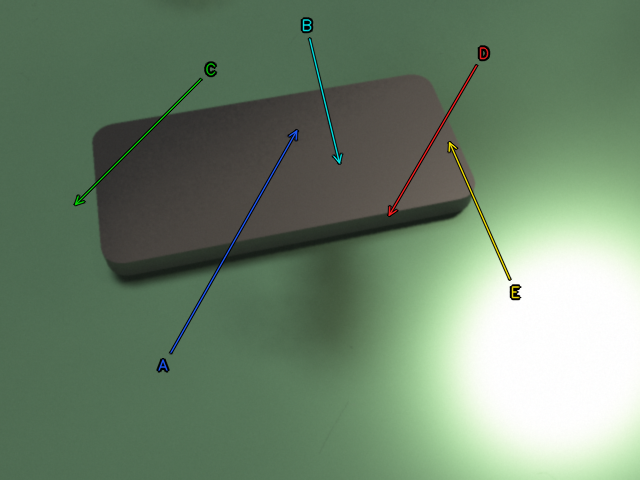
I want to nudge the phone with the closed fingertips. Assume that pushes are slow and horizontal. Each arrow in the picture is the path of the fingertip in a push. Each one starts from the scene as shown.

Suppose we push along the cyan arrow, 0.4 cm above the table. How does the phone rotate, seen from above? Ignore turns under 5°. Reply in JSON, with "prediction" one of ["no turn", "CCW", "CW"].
{"prediction": "CW"}

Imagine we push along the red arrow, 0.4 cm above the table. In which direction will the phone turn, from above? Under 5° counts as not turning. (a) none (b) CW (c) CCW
b
